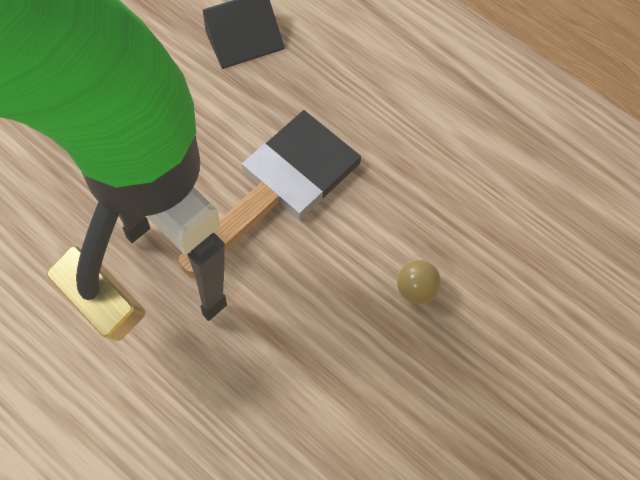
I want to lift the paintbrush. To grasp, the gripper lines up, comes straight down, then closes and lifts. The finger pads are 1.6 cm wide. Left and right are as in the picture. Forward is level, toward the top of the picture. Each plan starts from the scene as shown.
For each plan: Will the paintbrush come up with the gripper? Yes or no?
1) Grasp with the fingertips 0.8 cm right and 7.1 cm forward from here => No
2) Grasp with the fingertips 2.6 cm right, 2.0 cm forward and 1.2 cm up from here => No
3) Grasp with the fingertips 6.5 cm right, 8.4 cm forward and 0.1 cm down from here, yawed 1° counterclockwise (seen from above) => No
